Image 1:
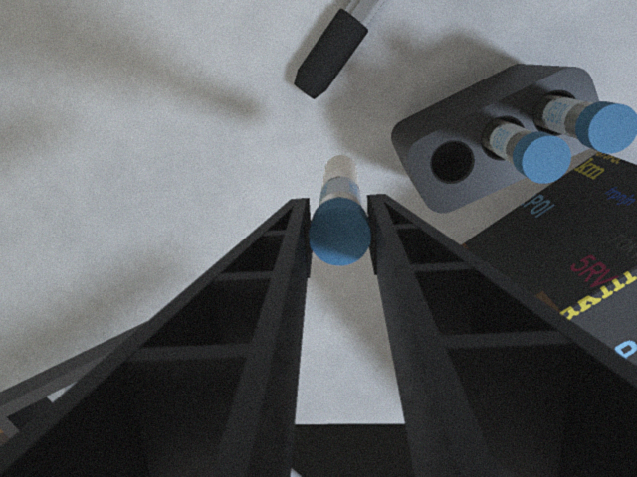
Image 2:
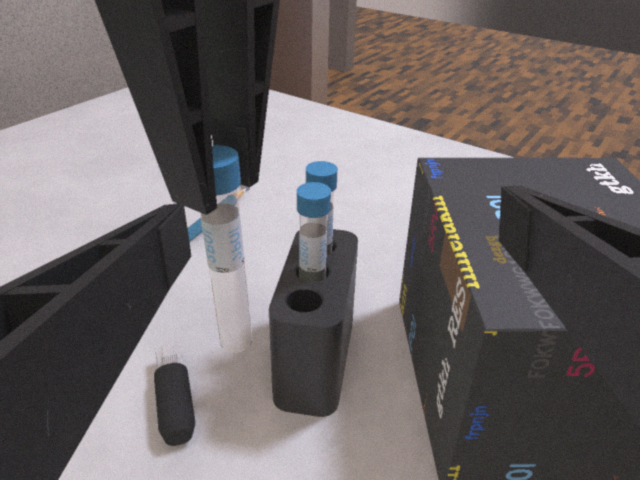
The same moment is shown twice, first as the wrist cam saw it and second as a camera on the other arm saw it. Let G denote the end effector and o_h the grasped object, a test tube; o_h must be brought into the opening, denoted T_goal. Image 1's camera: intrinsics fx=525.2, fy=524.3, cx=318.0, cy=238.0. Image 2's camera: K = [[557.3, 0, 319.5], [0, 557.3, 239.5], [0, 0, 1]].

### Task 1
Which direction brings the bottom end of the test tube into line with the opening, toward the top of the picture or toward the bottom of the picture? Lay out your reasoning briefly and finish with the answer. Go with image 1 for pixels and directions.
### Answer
Leading end at (340, 170), opening at (452, 162)
Gap along the axis ≈ 9.3 mm
Pushed straight in, it lands at (340, 165)
Its miss has a component of 3.5 px toward the bottom of the picture
Scale that way ≈ 2.62 px/mm
Offset = 3.5 / 2.62 = 1.3 mm
Final answer: Up
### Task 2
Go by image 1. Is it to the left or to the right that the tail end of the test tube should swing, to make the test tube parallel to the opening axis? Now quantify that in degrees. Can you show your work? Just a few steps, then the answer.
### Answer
Leading end at (340, 170)
50 mm back along its center line: (340, 208)
If it were straight, that would be at (344, 209)
The difference has a component of 4.1 px to the left
At about 3.67 px/mm, that's 4.1 / 3.67 = 1.1 mm
Its tail end leans asin(1.1 / 50) = 1° that way, so its leading end points to the right
Final answer: Right, 1°
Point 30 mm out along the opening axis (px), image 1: (472, 180)
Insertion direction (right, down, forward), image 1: [0.02, -0.33, 0.94]
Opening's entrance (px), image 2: (304, 299)
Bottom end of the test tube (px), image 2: (236, 341)
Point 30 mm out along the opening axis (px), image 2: (304, 241)
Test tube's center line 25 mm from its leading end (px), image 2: (229, 289)
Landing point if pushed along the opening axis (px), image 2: (238, 359)
